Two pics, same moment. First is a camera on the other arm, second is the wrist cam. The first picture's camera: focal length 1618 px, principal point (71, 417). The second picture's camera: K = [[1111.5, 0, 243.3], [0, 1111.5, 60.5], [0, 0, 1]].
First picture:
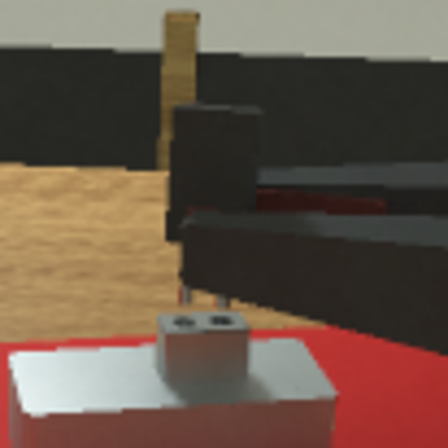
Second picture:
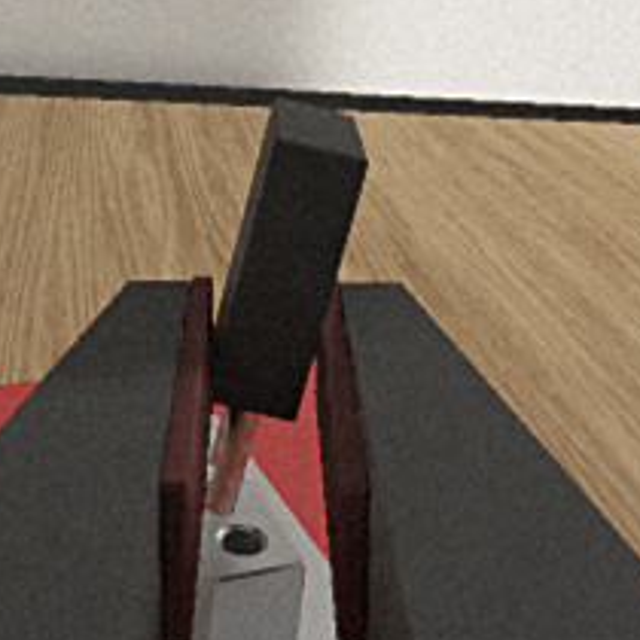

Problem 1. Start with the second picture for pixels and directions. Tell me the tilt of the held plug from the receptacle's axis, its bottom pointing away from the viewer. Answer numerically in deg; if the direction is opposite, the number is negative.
0

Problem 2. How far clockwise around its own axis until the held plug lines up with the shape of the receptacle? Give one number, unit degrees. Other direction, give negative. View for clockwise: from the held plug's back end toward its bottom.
-24

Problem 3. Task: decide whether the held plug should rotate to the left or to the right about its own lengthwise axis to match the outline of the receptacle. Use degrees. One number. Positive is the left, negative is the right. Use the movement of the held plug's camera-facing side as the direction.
-24
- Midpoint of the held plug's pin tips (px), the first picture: (204, 305)
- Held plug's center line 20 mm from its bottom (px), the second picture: (267, 314)
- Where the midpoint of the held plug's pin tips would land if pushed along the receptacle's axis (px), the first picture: (203, 323)

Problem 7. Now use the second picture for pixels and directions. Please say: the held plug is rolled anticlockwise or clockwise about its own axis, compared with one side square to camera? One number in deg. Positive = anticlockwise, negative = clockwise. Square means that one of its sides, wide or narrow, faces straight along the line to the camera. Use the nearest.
6
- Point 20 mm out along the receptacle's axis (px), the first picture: (207, 230)
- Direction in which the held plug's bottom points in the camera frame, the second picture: [-0.24, 0.95, 0.19]
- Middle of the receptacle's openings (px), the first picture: (203, 321)
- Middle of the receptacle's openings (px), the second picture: (227, 517)

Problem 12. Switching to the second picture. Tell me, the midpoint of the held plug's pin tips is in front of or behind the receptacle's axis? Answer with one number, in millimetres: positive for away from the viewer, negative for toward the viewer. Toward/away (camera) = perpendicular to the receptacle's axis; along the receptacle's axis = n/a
0
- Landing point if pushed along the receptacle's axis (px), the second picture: (218, 517)
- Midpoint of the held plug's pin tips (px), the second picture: (221, 484)

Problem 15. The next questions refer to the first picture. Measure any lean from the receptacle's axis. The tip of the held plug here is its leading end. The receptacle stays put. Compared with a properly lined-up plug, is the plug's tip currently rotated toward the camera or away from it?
The tip is rotated 9° toward the camera.
